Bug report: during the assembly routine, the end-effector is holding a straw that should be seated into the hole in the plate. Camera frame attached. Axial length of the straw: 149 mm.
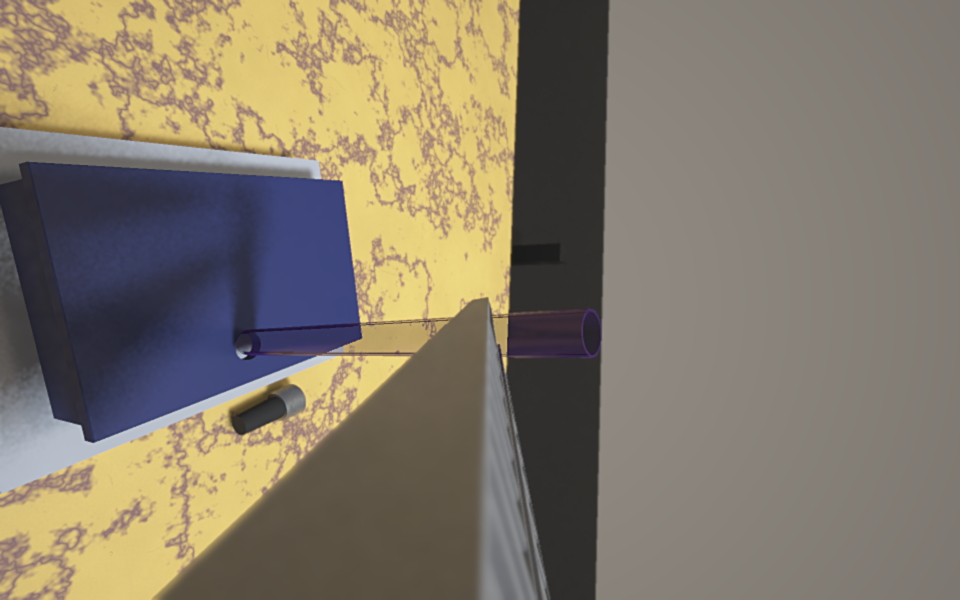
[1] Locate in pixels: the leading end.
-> [249, 342]

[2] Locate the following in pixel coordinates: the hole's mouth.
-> [248, 345]

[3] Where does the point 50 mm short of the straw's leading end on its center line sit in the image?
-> [320, 340]

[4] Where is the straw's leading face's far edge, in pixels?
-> [261, 343]

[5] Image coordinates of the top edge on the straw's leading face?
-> [250, 329]

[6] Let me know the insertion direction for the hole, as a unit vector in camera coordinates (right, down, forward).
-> [-0.89, -0.01, 0.45]

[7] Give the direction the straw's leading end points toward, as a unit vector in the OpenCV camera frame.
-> [-0.80, 0.07, 0.60]

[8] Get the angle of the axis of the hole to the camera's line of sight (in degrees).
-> 37 degrees

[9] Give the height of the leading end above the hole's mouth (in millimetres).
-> 3.9 mm

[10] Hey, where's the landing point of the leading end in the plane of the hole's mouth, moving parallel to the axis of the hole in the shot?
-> [242, 341]

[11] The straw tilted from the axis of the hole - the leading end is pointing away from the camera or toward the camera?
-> away

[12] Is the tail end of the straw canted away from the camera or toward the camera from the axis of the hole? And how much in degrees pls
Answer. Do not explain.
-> toward, 11 degrees

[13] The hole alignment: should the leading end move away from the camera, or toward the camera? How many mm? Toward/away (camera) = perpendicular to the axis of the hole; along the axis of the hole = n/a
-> away, 2.9 mm

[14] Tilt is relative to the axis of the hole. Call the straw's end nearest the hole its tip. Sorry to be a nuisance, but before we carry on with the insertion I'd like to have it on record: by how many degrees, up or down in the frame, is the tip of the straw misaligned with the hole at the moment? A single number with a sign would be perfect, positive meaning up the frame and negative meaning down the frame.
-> -3°

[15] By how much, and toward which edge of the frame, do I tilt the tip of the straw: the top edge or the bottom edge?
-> 3° toward the top edge

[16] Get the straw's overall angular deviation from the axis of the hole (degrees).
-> 11 degrees
